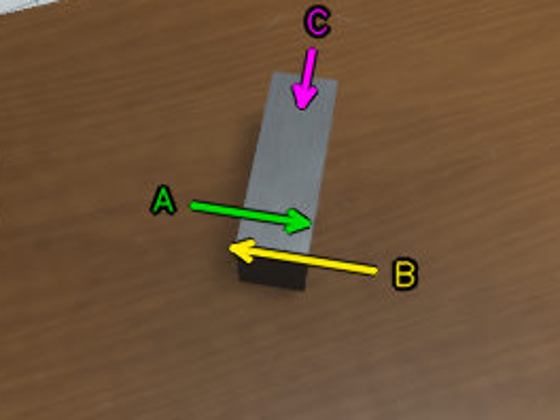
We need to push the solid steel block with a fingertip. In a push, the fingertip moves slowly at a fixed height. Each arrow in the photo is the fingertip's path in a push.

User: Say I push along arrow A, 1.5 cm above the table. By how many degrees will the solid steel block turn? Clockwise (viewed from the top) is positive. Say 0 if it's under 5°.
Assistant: -35

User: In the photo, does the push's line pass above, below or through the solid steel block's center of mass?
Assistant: Below it

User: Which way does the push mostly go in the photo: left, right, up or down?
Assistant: right

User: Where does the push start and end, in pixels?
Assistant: From (193, 205) to (306, 223)
